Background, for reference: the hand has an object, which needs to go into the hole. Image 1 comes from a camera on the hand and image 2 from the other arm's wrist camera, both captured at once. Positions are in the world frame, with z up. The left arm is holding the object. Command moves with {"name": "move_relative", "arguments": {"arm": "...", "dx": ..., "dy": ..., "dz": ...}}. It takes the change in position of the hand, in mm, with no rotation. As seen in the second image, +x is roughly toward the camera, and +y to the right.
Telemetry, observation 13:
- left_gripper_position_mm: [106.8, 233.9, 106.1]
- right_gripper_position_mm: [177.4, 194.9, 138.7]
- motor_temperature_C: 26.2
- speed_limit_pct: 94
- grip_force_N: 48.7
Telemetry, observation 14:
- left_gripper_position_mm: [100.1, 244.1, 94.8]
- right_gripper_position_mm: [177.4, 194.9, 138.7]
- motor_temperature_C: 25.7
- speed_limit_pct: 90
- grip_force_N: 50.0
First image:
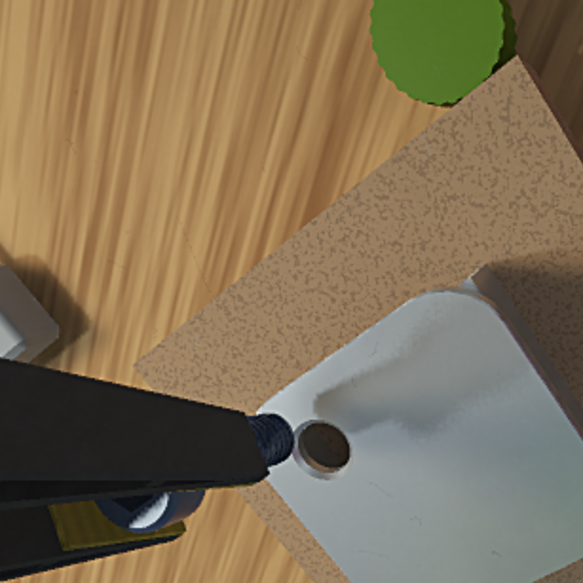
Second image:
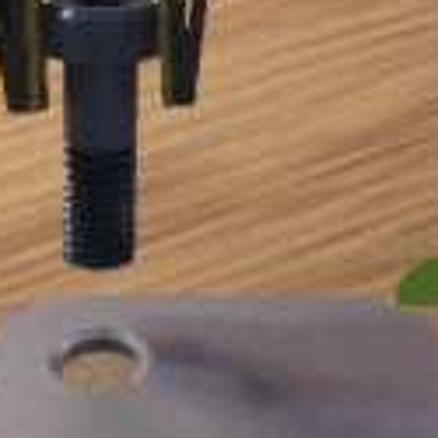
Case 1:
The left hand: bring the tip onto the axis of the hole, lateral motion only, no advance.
{"name": "move_relative", "arguments": {"arm": "left", "dx": 9.7, "dy": -0.3, "dz": 0.0}}
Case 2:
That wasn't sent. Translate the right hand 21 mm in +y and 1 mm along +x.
{"name": "move_relative", "arguments": {"arm": "right", "dx": 1.0, "dy": 21.0, "dz": 0.0}}
